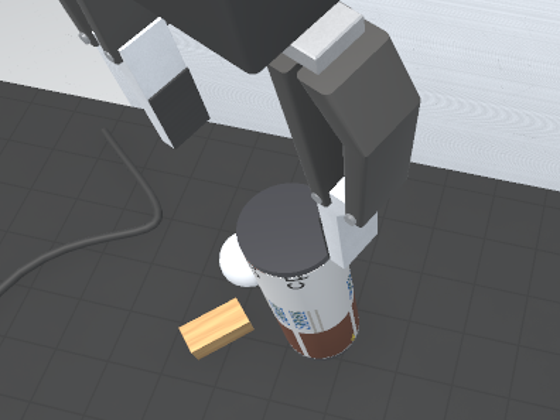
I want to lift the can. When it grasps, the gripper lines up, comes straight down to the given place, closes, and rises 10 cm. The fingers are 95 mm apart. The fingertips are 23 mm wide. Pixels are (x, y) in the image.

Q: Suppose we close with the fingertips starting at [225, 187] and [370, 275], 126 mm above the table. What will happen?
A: It's held firmly, and lifts cleanly.
